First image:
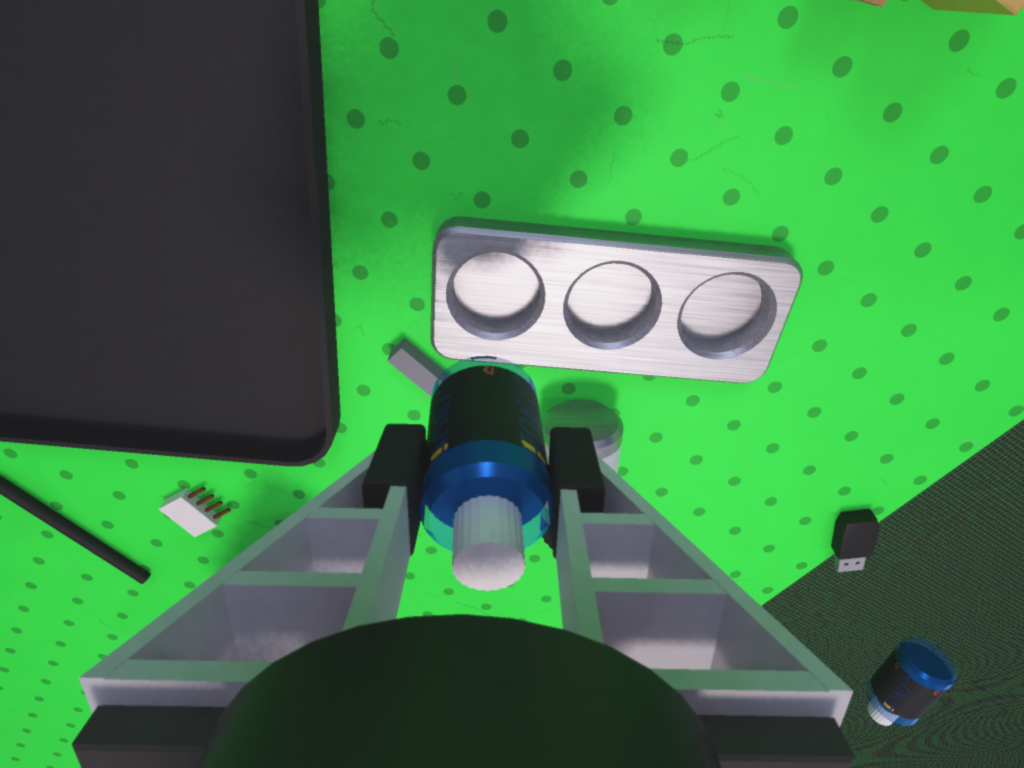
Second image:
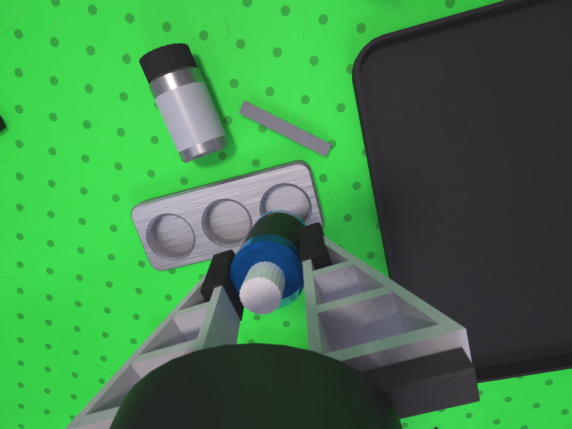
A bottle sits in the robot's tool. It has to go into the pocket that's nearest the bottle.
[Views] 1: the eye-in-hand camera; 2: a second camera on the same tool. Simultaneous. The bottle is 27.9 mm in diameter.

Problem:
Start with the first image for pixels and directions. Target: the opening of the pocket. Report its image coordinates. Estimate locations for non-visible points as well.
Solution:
x=495, y=296
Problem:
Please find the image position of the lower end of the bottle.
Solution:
x=484, y=396
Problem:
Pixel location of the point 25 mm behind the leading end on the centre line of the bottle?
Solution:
x=485, y=458
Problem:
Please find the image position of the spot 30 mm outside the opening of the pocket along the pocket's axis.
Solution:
x=493, y=340
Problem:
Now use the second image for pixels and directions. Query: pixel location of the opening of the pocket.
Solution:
x=285, y=209
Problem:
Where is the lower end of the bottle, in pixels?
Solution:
x=281, y=236
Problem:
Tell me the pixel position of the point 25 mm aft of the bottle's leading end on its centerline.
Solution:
x=273, y=257
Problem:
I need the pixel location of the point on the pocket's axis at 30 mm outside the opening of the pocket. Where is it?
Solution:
x=282, y=222
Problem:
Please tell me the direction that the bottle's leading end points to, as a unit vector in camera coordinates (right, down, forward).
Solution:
[0.11, -0.29, 0.95]
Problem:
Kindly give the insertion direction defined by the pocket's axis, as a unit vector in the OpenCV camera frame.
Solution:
[0.05, -0.27, 0.96]
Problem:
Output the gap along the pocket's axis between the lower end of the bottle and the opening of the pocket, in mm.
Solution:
57.9 mm
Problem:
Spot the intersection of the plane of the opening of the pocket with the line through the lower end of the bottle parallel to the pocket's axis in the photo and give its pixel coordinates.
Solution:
x=287, y=206
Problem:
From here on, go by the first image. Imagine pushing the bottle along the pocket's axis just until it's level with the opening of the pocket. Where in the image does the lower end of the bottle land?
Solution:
x=491, y=300
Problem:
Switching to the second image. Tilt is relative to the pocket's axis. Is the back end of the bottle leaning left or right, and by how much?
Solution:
Left, 3°
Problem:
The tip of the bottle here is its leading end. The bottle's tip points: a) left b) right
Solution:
b
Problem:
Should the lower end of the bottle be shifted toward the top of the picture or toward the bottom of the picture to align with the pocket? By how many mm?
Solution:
Down, 1.9 mm
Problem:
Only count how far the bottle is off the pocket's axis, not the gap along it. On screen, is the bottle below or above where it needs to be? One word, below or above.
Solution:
above
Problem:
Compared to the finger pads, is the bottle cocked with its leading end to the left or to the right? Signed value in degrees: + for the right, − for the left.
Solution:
3
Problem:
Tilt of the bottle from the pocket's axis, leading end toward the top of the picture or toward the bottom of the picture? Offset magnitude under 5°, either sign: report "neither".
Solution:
neither
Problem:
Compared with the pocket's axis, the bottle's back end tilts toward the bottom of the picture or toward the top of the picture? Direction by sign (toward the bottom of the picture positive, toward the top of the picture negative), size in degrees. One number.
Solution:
1
